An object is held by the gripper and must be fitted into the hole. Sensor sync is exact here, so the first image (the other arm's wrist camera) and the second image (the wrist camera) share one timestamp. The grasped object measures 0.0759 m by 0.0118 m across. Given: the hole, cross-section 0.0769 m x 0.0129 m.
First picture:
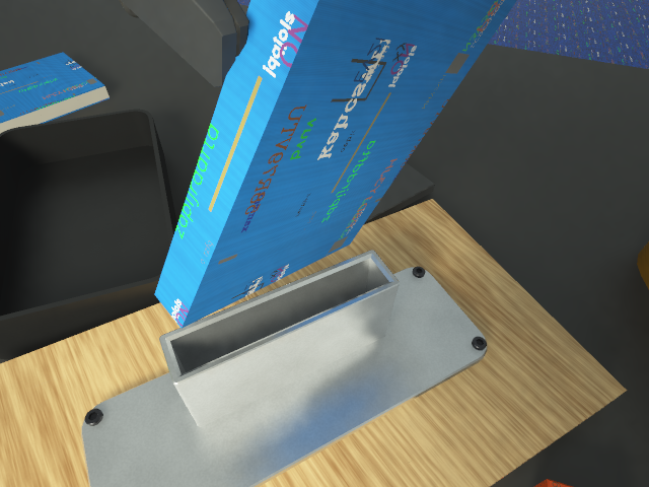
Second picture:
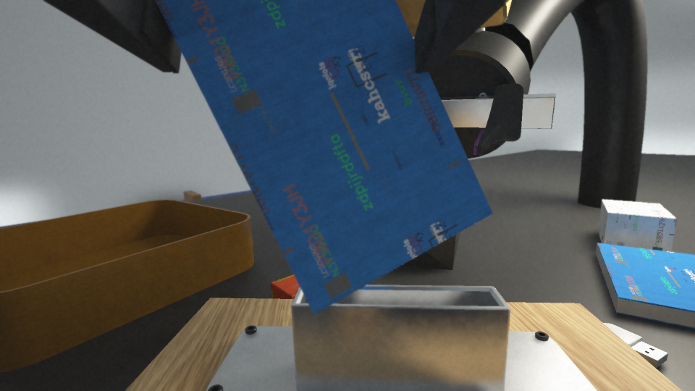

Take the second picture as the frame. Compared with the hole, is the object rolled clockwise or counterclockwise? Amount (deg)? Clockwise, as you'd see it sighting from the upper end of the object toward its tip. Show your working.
Across its tip, its midline runs from [312, 309] to [483, 213]
Matched to the hole, that would run from [313, 297] to [499, 216]
So it's rolled about 19° counterclockwise
=> Counterclockwise, 19 degrees

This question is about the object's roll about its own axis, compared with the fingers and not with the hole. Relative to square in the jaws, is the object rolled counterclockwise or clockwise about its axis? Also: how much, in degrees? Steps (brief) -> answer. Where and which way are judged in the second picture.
Across its tip, its midline runs from [312, 309] to [483, 213]
Square in the fingers, that would run from [312, 301] to [495, 214]
So it's rolled about 13° counterclockwise
=> Counterclockwise, 13 degrees

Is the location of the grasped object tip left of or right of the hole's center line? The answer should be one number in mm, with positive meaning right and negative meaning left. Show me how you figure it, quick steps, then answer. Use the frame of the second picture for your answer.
Tip at [402, 258], hole at [396, 295]
Gap along the axis ≈ 18.0 mm
Pushed straight in, it lands at [402, 302]
Its miss has a component of 5.7 px right
Scale that way ≈ 2.57 px/mm
Offset = 5.7 / 2.57 = 2.2 mm
=> 2.2

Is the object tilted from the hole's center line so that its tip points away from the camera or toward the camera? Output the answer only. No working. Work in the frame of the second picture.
Toward

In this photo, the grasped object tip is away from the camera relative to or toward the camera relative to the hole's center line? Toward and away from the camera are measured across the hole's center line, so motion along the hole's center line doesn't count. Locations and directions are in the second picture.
Toward

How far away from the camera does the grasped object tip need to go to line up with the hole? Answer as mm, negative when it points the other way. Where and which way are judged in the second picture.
5.7
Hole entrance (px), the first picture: [286, 307]
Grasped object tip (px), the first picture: [271, 265]
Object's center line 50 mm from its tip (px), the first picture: [343, 133]
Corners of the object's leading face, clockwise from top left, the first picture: [154, 295], [328, 224], [349, 244], [181, 329]
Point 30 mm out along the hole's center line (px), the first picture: [282, 251]
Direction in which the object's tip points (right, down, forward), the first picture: [-0.43, 0.68, 0.59]
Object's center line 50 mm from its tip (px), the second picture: [344, 137]
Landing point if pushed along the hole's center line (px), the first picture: [274, 297]

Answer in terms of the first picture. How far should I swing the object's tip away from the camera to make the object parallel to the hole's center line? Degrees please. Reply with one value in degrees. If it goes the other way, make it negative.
4

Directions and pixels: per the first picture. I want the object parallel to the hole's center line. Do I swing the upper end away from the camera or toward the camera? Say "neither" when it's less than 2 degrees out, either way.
Toward
